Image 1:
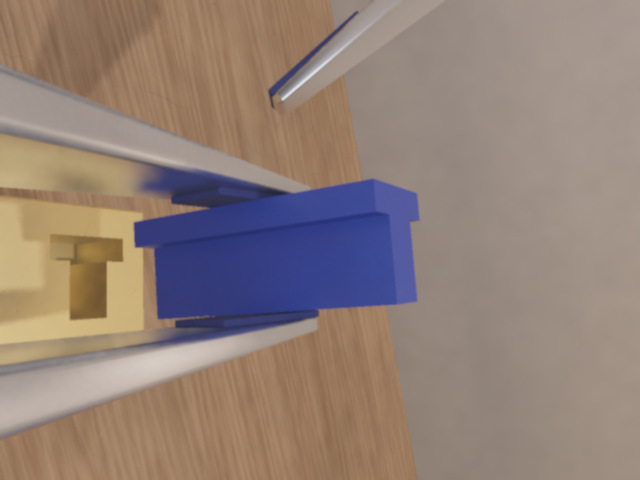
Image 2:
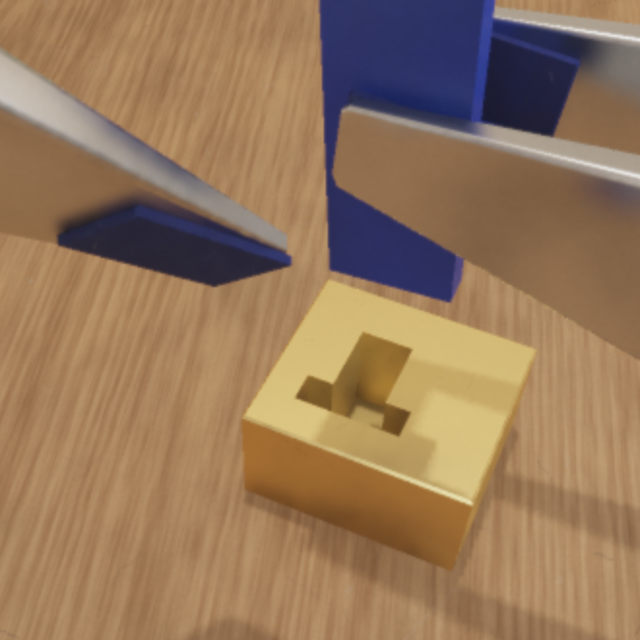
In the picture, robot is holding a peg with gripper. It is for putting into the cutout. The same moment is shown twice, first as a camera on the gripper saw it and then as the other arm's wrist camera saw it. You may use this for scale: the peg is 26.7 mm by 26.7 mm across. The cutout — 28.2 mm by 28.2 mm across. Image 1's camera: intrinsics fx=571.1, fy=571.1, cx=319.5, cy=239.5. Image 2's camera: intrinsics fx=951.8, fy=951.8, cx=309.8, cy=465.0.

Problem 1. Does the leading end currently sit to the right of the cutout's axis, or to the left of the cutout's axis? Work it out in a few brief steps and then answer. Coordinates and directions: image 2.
Leading end at (410, 244), cutout at (367, 377)
Gap along the axis ≈ 46.8 mm
Pushed straight in, it lands at (389, 384)
Its miss has a component of 22.8 px to the right
Scale that way ≈ 3.95 px/mm
Offset = 22.8 / 3.95 = 5.8 mm
So: right
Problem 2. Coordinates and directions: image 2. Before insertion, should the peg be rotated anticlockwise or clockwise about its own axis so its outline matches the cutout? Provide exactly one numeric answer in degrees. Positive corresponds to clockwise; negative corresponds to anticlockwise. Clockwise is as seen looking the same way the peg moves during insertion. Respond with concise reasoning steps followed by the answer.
Across its leading end, its midline runs from (352, 229) to (471, 259)
Matched to the cutout, that would run from (353, 228) to (470, 260)
So it's rolled about 1° anticlockwise
So: 1
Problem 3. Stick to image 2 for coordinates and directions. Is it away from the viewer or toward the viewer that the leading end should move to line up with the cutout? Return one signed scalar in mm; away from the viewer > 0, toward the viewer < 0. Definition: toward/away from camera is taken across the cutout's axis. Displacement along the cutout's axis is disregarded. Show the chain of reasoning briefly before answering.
Image 2: leading end at (410, 244), cutout at (367, 377)
Image 1: leading end at (171, 271), cutout at (88, 277)
Let g be the gap along the axis, d the offset away from image 2's camera, and s the offset to the right in image 2
s ≈ 5.8 mm
In image 2 it looks 29.1 mm out along the axis: 0.65 g + 0.76 d - 0.01 s = 29.1
In image 1 it looks -0.1 mm across the axis (down is positive): 0.98 d + 0.21 s = -0.1
Solving: g = 46.4 mm, d = -1.3 mm
So: 1.3
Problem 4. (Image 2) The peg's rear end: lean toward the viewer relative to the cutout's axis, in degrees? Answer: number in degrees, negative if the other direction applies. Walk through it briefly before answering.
If it were straight, the peg would be seen about 48° from end-on
It's seen about 47° from end-on
Its rear end leans 48 - 47 = 1° toward the viewer, so its leading end points away from the viewer
So: 1
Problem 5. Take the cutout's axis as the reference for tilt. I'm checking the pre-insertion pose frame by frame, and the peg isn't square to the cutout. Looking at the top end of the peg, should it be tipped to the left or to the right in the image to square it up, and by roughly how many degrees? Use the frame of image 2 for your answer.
To the right, about 4°
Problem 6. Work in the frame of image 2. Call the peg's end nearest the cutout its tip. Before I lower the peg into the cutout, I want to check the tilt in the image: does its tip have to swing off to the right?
No
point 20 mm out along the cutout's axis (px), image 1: (127, 274)
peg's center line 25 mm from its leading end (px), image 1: (241, 263)
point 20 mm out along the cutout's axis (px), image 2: (374, 323)
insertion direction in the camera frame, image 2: [-0.03, 0.57, 0.82]
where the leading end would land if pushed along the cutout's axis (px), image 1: (73, 278)
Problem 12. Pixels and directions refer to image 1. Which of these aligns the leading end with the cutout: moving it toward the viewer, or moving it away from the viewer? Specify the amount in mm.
5.9 mm away
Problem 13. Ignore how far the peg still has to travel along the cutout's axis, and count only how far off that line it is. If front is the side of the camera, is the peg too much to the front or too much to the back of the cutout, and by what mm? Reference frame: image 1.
Too much to the front, 5.9 mm.
